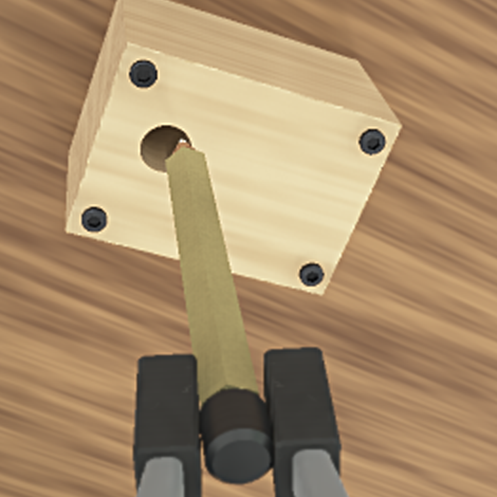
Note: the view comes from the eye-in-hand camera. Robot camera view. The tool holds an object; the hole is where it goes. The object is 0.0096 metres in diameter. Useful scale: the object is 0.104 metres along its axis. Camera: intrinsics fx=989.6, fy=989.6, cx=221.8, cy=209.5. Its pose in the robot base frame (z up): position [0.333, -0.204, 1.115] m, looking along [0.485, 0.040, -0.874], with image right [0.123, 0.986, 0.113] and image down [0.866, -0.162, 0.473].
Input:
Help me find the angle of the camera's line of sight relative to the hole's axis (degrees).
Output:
25
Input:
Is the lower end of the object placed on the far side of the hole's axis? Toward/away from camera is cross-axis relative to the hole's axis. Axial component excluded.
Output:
No
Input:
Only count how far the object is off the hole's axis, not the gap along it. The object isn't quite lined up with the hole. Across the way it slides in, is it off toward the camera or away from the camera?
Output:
toward
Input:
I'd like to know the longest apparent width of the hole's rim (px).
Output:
52
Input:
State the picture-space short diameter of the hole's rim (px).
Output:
47
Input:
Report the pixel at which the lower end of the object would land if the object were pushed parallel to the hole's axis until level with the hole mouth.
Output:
[181, 137]
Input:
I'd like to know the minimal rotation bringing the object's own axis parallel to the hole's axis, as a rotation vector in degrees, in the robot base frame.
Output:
[0, 1, 0]
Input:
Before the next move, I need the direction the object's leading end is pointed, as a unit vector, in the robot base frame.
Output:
[0.01, 0.00, -1.00]
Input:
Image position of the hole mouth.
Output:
[165, 149]
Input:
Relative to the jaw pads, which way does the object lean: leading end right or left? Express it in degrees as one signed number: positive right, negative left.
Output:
-4
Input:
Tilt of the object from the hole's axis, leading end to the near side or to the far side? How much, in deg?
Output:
1° to the far side
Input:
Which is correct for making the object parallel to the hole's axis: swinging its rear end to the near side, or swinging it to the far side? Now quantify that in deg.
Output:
1° to the far side
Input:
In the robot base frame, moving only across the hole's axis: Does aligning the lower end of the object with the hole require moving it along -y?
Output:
Yes
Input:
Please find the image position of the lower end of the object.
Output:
[182, 141]
